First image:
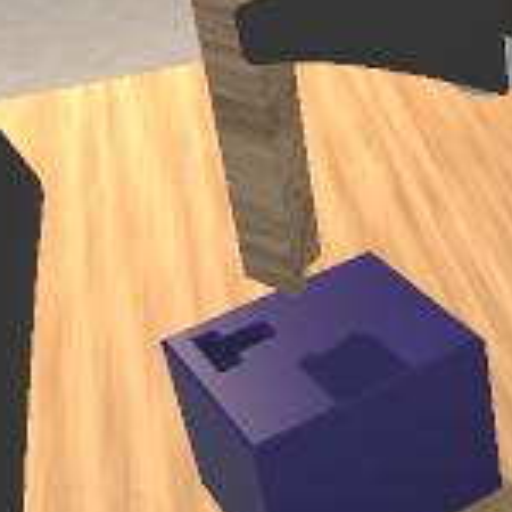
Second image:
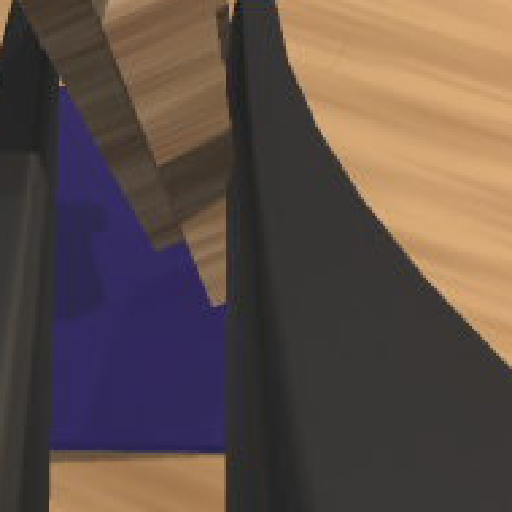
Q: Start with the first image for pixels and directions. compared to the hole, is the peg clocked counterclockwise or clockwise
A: counterclockwise

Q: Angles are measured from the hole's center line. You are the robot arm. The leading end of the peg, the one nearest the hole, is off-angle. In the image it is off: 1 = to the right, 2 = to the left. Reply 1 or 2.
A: 2

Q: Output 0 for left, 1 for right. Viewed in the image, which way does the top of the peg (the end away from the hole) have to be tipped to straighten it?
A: 0

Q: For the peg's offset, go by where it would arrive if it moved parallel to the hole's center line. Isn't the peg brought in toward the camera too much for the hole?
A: No

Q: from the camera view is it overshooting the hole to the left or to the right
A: to the right

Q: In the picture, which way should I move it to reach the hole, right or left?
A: left

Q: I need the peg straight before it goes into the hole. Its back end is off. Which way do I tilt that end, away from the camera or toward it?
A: Away from the camera.
